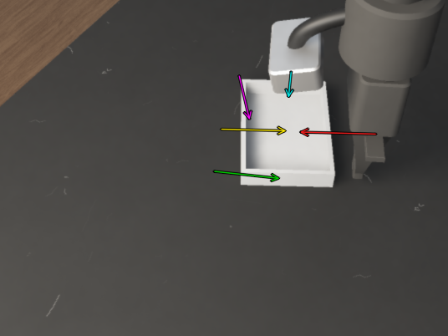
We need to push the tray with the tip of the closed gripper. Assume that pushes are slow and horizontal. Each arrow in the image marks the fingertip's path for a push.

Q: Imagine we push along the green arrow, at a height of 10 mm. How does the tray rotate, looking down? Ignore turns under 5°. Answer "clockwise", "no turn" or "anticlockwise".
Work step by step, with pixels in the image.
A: The push goes from (214, 171) to (278, 178).
In the image, it goes mostly right.
The center of mass is at (284, 133).
The push's line passes below the center of mass.
Pushing right, below the center of mass, turns it counterclockwise.
Answer: anticlockwise
